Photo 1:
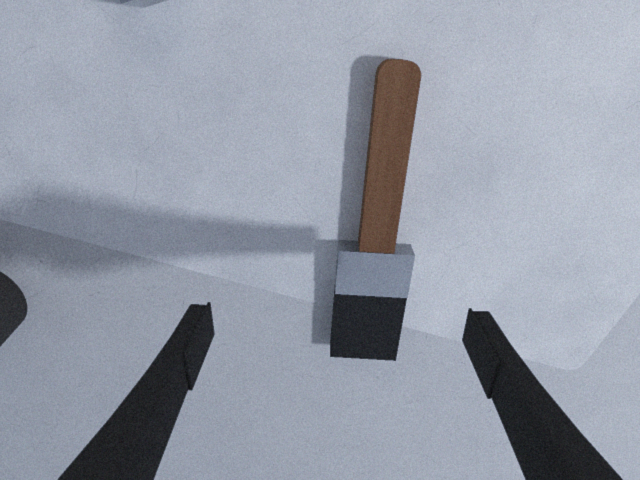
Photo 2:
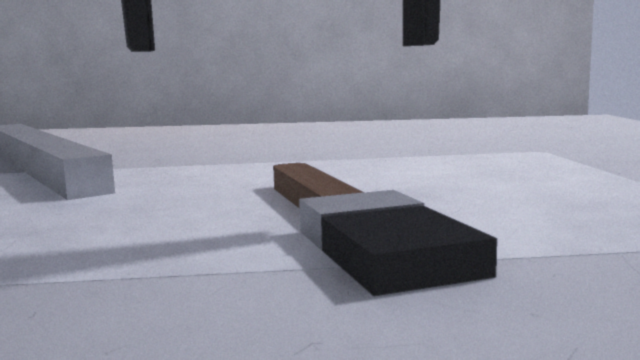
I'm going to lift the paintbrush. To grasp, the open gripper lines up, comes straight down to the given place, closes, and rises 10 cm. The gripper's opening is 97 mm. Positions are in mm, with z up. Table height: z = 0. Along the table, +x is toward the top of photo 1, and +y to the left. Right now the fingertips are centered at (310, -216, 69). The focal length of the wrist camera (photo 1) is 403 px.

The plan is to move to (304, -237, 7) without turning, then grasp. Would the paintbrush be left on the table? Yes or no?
No

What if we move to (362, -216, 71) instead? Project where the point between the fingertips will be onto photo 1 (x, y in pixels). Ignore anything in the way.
(341, 194)

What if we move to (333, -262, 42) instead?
(449, 237)

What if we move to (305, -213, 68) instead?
(329, 331)

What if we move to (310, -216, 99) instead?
(339, 381)
